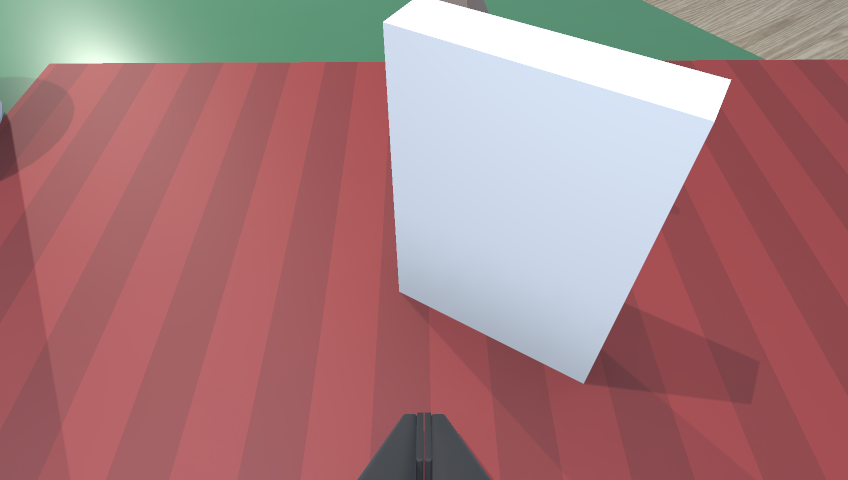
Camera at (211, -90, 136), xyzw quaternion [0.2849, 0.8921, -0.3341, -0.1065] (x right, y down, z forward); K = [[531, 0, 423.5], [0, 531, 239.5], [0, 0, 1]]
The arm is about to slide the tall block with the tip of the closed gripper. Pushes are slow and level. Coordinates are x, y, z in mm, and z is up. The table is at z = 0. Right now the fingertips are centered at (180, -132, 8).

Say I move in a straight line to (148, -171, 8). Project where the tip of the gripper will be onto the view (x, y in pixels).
(436, 262)

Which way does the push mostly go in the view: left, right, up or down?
up

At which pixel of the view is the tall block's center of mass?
(513, 218)

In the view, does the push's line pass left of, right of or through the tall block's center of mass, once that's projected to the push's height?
Left of it

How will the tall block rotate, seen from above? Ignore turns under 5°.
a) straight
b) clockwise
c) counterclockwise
b
